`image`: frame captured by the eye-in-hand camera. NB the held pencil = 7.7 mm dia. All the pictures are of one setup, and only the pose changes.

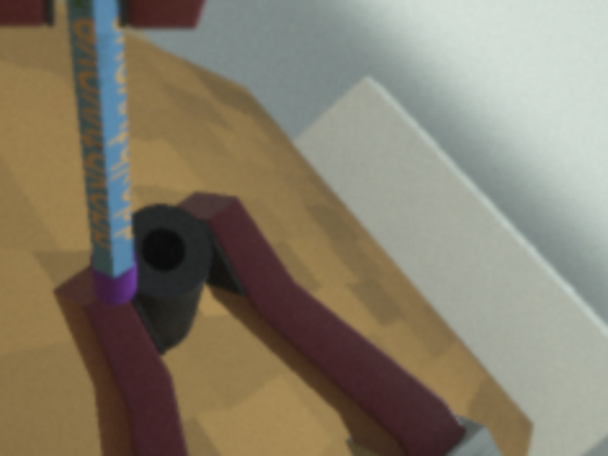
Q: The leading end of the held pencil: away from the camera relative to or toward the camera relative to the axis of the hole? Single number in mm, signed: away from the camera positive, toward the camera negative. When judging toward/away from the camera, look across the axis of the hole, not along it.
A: -9
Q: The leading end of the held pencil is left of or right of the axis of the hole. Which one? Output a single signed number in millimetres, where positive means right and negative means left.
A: -8

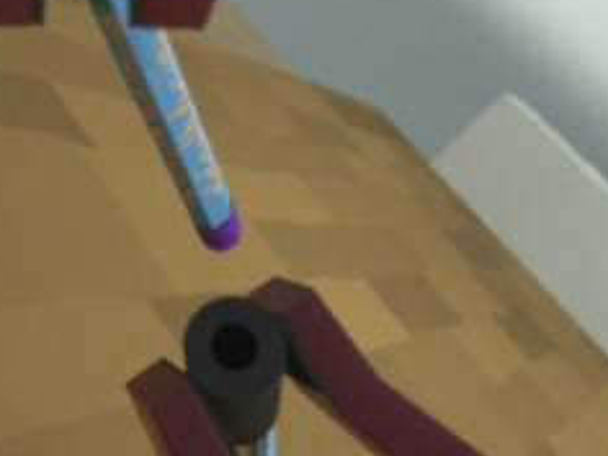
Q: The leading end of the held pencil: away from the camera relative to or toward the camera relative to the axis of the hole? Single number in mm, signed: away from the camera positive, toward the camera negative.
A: +18
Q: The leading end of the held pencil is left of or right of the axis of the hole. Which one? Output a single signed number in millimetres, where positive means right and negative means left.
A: -2

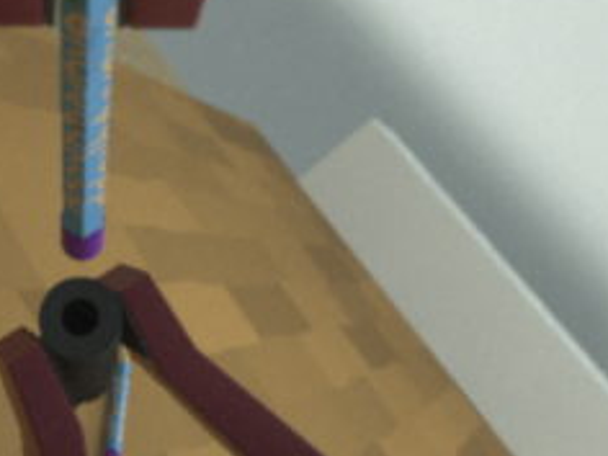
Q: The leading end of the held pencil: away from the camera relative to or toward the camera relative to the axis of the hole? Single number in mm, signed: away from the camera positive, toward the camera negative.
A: 0
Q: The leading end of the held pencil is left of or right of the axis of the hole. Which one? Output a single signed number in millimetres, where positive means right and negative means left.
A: 0

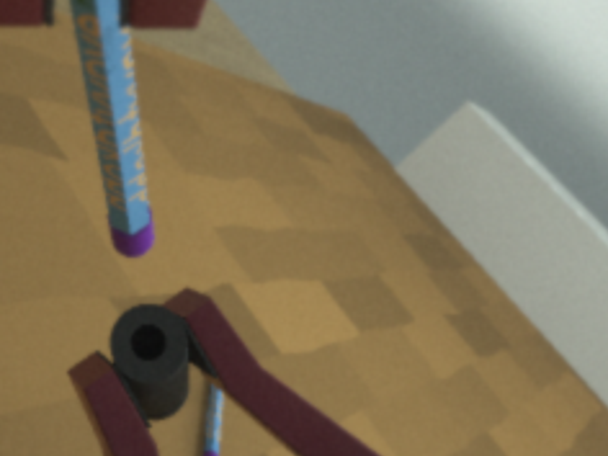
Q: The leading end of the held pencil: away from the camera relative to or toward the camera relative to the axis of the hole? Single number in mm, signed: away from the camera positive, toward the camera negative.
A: 0
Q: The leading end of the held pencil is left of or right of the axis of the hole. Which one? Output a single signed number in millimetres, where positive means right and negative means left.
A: 0

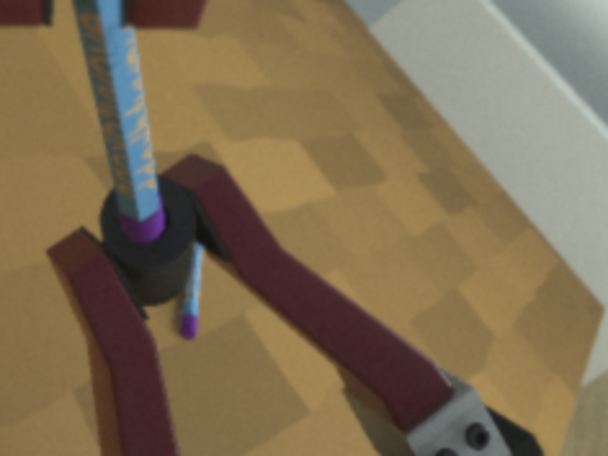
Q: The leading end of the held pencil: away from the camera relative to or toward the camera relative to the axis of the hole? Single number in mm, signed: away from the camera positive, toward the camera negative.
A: -1
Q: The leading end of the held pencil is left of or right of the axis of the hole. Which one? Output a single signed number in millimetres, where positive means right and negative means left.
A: -1

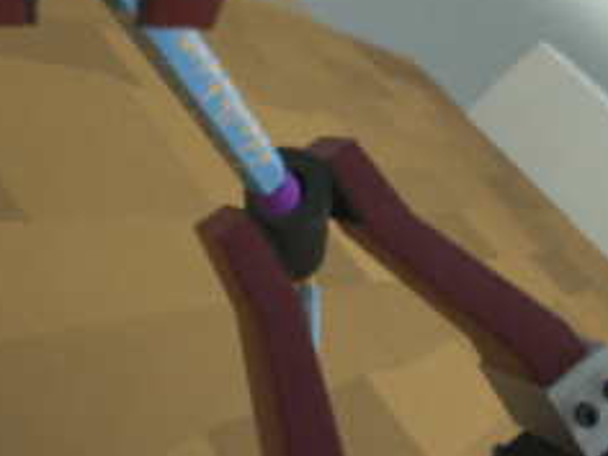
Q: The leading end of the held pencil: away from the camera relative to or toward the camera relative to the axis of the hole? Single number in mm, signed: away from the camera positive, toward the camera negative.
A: -12
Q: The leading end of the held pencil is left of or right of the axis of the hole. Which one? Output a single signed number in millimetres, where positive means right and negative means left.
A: -1

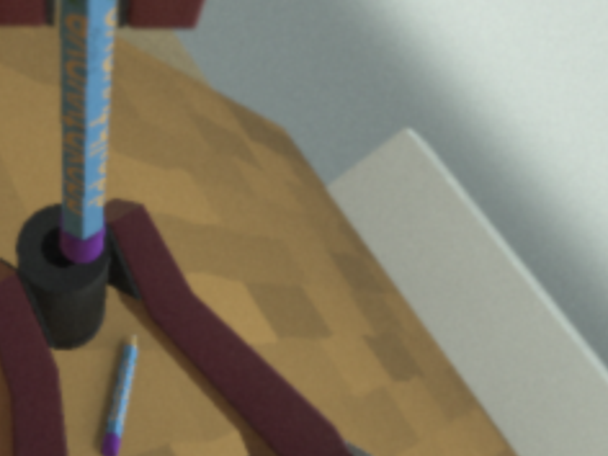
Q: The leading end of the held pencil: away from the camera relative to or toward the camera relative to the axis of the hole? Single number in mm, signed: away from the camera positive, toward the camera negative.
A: -3
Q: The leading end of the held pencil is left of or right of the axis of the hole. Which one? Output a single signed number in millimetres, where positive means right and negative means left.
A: +3

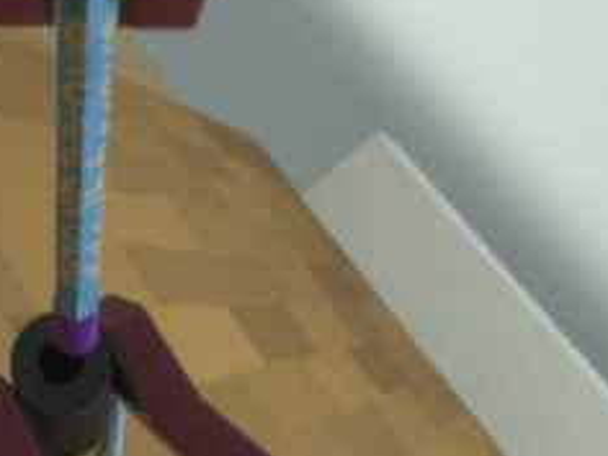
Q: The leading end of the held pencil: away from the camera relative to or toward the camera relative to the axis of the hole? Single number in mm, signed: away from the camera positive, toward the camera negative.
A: +2
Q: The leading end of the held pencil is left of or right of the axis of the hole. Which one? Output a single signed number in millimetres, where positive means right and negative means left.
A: +2
